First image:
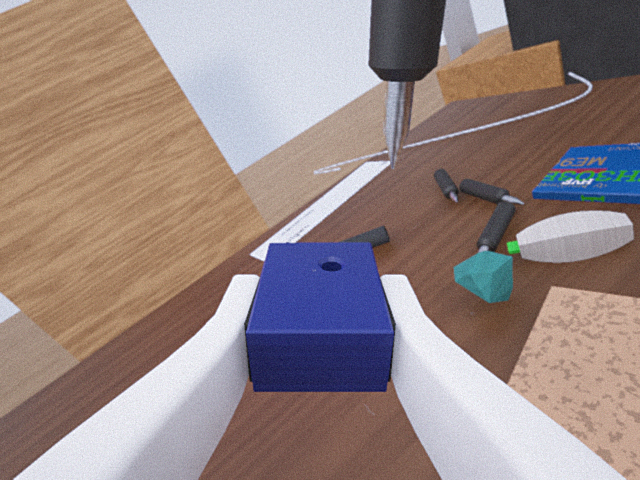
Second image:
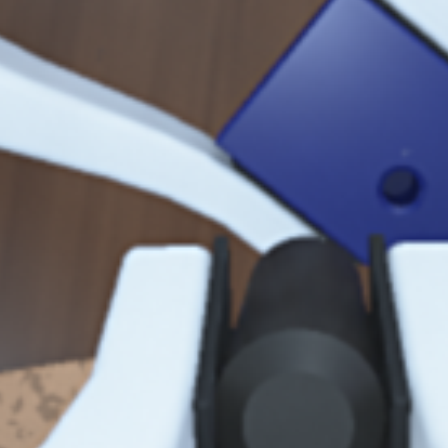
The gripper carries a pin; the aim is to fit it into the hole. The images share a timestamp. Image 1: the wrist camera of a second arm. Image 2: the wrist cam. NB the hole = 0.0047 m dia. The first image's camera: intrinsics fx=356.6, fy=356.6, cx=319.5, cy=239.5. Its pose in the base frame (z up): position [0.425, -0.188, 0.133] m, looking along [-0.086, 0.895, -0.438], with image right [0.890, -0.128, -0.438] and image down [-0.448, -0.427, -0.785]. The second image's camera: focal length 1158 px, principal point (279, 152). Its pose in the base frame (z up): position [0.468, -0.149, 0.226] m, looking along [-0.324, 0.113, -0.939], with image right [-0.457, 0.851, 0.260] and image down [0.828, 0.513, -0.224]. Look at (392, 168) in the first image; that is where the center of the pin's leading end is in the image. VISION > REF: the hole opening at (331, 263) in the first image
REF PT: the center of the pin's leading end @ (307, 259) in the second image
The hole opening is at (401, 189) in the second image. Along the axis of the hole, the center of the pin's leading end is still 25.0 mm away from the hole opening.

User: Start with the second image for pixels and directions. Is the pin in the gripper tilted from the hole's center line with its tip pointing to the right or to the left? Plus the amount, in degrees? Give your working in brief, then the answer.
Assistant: Tip at (307, 259)
50 mm back along its center line: (299, 403)
If it were straight, that would be at (316, 435)
The difference has a component of 17.2 px to the left
At about 15.93 px/mm, that's 17.2 / 15.93 = 1.1 mm
Its back end leans asin(1.1 / 50) = 1° that way, so its tip points to the right
Answer: 1 degree right
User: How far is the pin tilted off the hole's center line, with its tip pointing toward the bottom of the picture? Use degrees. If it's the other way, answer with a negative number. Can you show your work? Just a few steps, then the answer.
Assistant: Tip at (307, 259)
50 mm back along its center line: (299, 403)
If it were straight, that would be at (316, 435)
The difference has a component of 32.4 px toward the top of the picture
At about 15.31 px/mm, that's 32.4 / 15.31 = 2.1 mm
Its back end leans asin(2.1 / 50) = 2° that way, so its tip points toward the bottom of the picture
Answer: 2
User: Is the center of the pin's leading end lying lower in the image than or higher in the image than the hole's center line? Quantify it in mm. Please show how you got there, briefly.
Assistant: Tip at (307, 259), hole at (401, 189)
Gap along the axis ≈ 25.0 mm
Pushed straight in, it lands at (304, 216)
Its miss has a component of 26.5 px toward the bottom of the picture
Scale that way ≈ 7.77 px/mm
Offset = 26.5 / 7.77 = 3.4 mm
Answer: 3.4 mm lower
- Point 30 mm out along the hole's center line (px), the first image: (334, 131)
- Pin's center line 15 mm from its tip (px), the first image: (401, 77)
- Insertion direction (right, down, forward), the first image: [0.00, 0.88, 0.48]
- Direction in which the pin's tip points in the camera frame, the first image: [0.02, 0.86, 0.52]
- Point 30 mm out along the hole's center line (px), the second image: (429, 237)
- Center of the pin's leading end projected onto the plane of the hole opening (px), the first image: (381, 282)
